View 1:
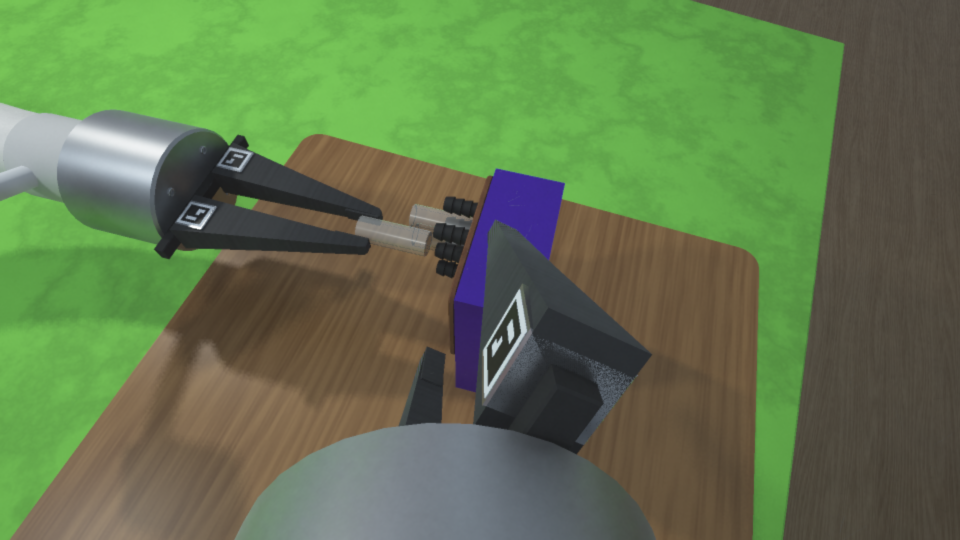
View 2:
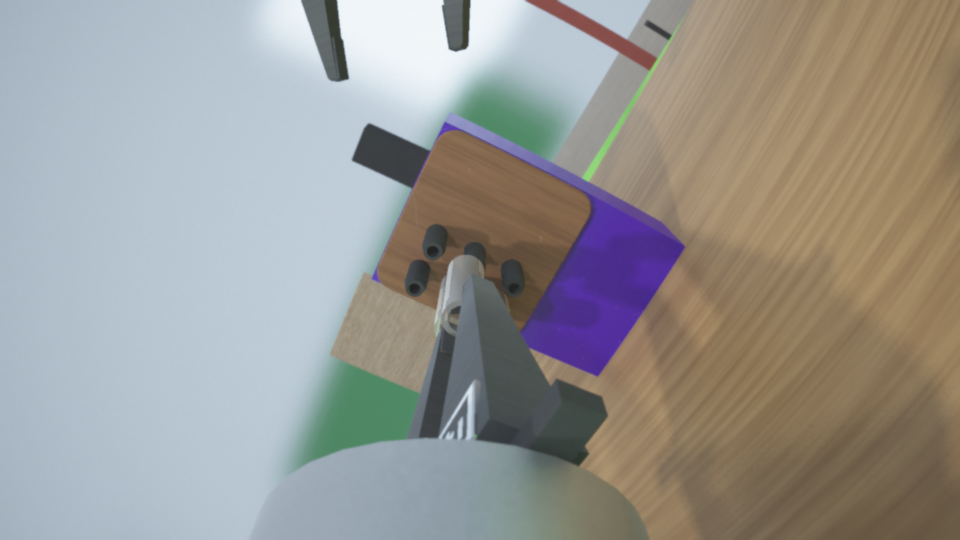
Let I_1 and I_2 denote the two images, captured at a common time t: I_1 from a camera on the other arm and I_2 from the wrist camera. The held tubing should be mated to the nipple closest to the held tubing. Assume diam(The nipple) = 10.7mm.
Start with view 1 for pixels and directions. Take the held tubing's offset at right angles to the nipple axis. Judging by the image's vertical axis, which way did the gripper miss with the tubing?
Up
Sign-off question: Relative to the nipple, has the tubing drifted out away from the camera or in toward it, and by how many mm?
In toward the camera, 3 mm
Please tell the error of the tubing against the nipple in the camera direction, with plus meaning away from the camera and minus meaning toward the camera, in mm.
-3 mm
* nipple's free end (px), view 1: (436, 249)
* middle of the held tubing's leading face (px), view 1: (428, 244)
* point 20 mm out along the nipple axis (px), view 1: (404, 242)
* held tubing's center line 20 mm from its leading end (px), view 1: (396, 236)
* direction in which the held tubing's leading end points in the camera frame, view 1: [0.97, 0.23, -0.10]
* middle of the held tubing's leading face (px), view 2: (465, 271)
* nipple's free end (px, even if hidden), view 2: (474, 270)
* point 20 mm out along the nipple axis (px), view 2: (473, 290)
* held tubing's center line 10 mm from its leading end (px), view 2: (465, 280)
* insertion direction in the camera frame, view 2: [0.00, -0.40, 0.92]
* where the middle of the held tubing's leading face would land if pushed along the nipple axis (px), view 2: (466, 266)
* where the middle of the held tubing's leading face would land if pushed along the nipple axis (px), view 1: (436, 245)
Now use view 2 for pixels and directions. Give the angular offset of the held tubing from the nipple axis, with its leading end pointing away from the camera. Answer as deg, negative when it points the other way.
0
